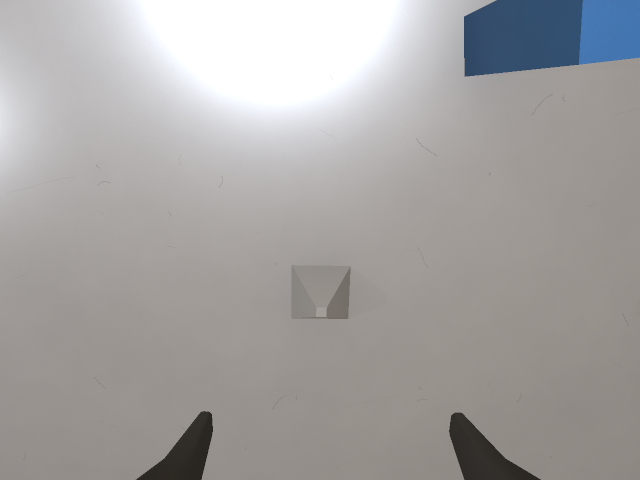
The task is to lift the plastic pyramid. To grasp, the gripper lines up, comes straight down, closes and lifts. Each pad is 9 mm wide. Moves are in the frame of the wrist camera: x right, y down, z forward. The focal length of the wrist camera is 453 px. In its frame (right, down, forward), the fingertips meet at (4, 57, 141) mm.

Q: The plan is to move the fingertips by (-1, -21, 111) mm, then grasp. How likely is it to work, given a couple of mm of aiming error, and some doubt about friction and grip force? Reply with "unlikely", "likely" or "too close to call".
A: too close to call
